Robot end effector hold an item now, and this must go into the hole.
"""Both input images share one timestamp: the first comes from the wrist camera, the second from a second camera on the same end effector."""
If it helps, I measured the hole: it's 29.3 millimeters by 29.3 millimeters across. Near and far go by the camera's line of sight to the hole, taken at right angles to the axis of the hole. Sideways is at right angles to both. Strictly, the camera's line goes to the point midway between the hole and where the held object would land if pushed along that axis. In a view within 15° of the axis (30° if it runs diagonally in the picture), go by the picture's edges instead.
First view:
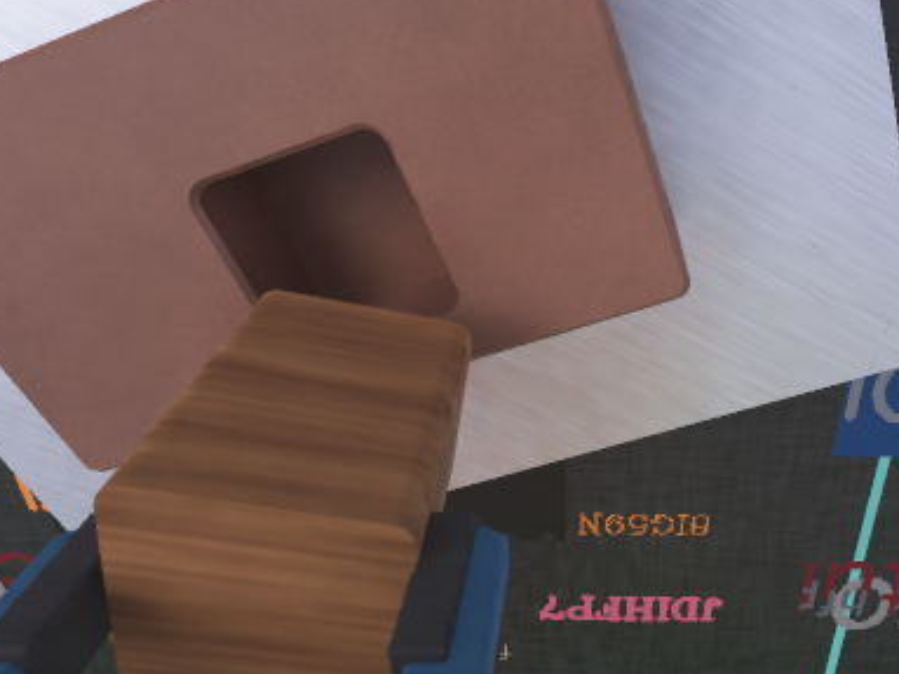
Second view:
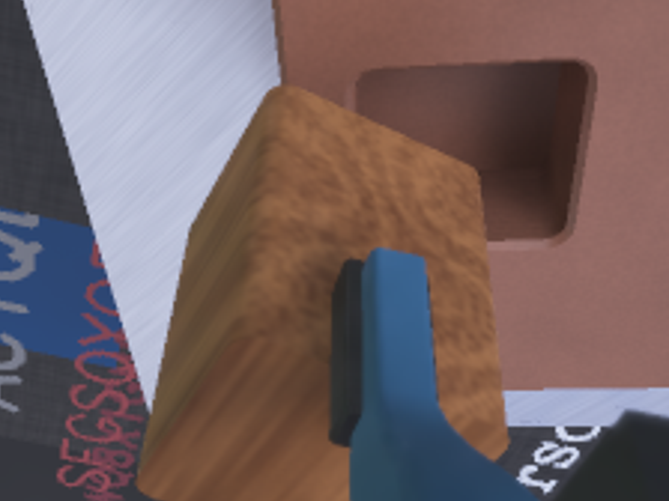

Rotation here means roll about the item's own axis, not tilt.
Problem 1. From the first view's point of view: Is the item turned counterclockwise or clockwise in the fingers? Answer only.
Clockwise

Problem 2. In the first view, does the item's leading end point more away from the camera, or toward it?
Away
